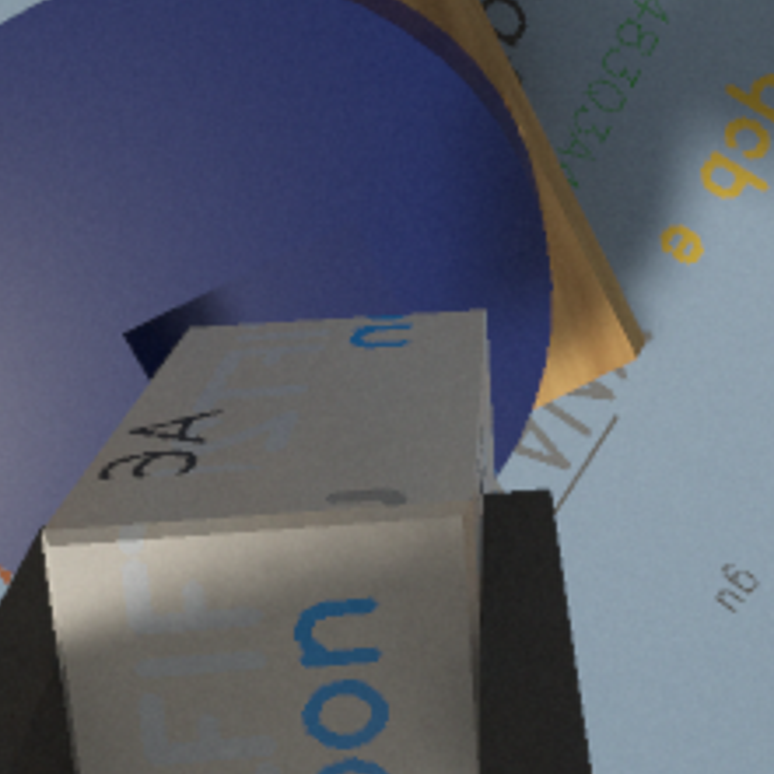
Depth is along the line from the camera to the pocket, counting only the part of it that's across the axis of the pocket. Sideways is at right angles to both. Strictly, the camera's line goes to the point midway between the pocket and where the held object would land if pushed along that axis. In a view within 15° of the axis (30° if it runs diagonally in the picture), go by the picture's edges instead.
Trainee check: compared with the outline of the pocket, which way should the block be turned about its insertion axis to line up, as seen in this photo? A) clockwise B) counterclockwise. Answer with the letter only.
B
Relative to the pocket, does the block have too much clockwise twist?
Yes.
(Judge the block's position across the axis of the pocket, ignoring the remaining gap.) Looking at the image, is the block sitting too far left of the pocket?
No
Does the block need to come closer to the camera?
No.
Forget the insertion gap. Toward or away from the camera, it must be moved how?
Away from the camera
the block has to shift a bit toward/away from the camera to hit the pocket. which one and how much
away, 9.9 mm
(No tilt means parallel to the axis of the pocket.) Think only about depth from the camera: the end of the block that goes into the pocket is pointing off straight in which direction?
Toward the camera
